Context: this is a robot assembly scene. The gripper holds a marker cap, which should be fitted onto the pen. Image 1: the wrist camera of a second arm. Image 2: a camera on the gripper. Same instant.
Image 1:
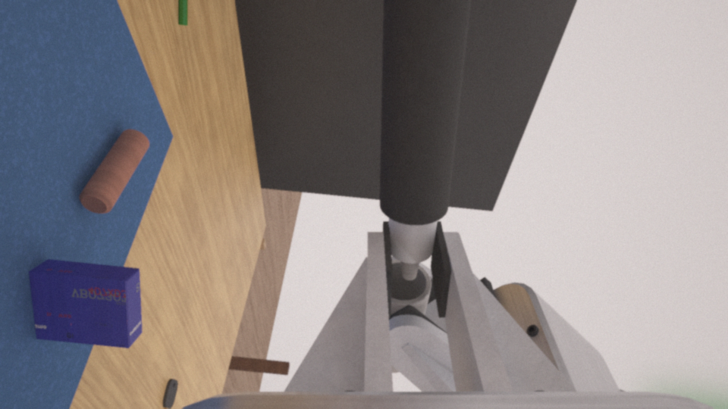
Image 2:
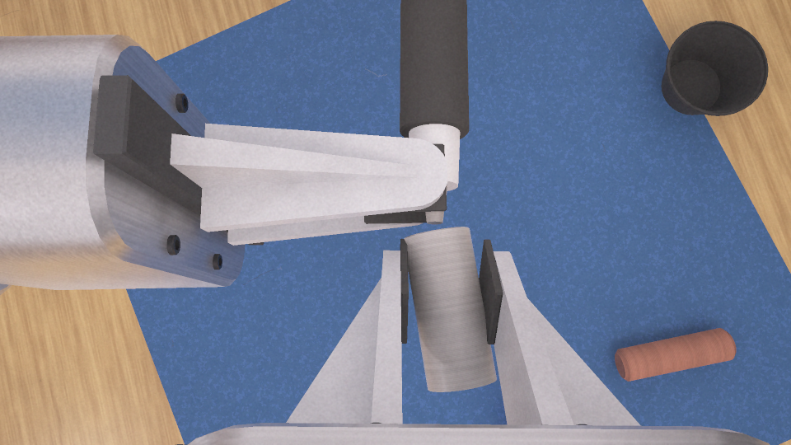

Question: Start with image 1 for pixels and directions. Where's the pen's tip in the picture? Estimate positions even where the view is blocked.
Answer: (409, 275)
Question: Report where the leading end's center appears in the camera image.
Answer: (402, 280)
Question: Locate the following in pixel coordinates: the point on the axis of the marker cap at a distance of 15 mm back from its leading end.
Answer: (398, 308)
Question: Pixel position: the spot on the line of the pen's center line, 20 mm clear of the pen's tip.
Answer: (406, 320)
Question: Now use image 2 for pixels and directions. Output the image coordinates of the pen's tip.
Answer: (434, 222)
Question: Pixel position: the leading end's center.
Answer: (436, 233)
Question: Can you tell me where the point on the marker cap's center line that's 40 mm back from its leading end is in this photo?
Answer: (461, 378)
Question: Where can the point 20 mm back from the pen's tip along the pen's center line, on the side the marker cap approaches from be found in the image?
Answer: (435, 295)
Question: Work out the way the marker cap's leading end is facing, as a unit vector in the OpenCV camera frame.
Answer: [-0.16, -0.98, 0.14]
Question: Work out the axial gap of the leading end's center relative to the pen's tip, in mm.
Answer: 3 mm
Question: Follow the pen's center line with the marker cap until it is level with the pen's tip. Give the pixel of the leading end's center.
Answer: (436, 224)
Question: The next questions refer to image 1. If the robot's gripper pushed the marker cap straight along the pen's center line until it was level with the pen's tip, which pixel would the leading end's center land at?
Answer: (402, 274)
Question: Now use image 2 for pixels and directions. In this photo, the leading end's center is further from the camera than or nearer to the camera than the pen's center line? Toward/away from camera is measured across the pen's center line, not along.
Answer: further
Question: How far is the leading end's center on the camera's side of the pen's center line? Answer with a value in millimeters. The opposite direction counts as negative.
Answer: -2
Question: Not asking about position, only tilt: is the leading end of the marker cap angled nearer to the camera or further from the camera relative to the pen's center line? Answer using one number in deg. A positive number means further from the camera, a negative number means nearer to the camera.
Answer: -4
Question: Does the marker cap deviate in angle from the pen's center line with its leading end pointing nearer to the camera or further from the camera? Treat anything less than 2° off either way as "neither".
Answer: nearer
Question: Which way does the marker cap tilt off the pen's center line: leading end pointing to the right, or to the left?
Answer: left
